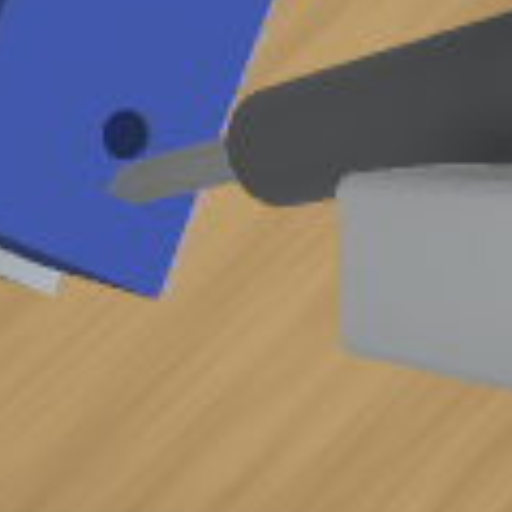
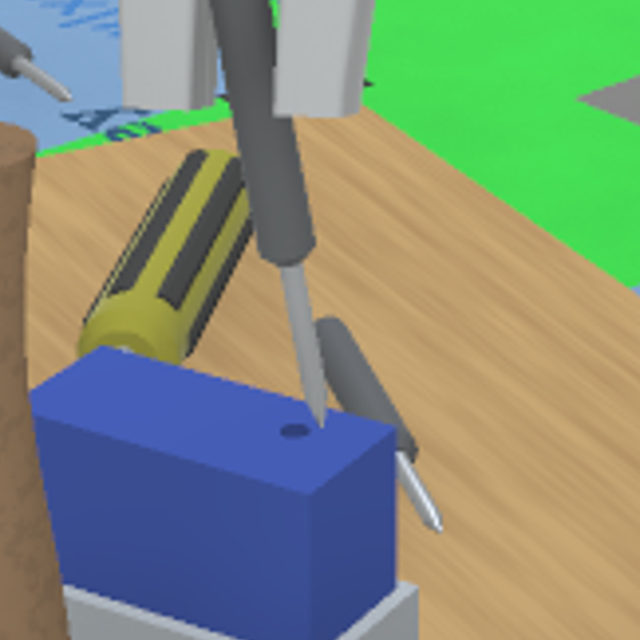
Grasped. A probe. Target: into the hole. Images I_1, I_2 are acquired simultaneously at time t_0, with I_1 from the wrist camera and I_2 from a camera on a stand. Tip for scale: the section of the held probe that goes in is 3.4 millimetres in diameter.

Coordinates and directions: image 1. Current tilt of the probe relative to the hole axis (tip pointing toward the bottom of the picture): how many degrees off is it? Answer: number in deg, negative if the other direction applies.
10

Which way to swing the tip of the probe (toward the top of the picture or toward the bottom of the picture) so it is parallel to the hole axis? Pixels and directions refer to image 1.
up

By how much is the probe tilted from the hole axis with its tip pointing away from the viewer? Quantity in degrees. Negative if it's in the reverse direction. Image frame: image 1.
2
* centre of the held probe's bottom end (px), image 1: (108, 189)
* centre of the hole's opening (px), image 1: (125, 134)
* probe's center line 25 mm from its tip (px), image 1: (255, 152)
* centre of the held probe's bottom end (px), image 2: (322, 427)
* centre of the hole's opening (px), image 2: (294, 431)
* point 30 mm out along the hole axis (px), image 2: (293, 241)
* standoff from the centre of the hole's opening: 2.3 mm
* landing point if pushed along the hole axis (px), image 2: (322, 441)
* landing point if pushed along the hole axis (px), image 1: (97, 187)

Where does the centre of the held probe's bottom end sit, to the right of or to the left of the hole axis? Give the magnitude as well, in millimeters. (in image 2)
3.9 mm right

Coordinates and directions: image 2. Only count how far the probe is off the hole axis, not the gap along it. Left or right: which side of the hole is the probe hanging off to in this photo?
right
